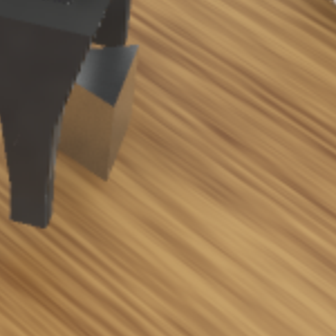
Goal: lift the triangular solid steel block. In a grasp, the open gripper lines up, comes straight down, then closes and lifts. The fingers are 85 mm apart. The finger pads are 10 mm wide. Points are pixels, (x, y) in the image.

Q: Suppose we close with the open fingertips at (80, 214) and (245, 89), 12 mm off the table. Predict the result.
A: The fingers miss it, and close on air.
